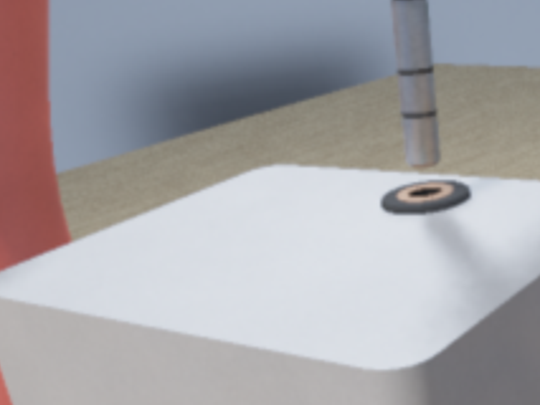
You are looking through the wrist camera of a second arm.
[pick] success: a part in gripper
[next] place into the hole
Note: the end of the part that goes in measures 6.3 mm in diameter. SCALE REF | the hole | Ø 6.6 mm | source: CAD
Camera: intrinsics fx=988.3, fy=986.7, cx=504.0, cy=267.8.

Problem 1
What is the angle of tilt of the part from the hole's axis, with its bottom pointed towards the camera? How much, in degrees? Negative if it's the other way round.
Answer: 3
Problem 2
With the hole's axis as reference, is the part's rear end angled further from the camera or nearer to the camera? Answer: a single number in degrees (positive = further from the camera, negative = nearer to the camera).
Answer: 3
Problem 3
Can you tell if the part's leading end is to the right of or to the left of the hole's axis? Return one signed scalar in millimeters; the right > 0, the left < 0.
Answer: 0
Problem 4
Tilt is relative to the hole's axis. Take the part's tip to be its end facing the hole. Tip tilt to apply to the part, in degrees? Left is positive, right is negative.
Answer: -3°
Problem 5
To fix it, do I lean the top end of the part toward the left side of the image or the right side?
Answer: Left side
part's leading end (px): (424, 165)
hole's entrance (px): (425, 192)
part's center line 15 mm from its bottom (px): (416, 81)
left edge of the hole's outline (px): (407, 194)
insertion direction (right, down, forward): [0.11, 0.93, 0.36]
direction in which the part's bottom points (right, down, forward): [0.06, 0.95, 0.31]
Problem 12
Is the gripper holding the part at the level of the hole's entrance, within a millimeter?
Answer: no
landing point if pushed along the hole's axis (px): (428, 196)
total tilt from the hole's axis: 4 degrees
